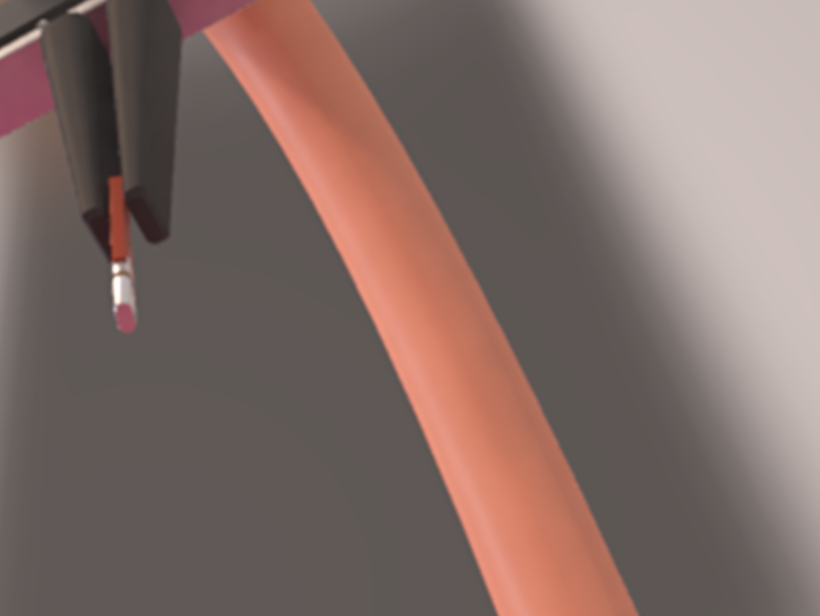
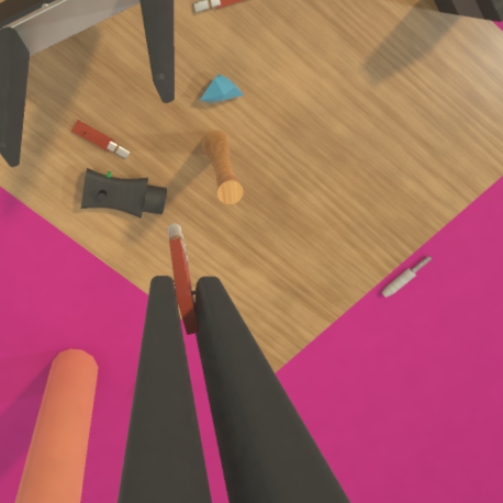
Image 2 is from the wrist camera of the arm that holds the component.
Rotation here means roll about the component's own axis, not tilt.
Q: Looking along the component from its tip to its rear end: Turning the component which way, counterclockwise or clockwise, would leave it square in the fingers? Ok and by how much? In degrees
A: 17° counterclockwise

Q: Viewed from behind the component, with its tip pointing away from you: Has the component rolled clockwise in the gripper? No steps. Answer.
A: No
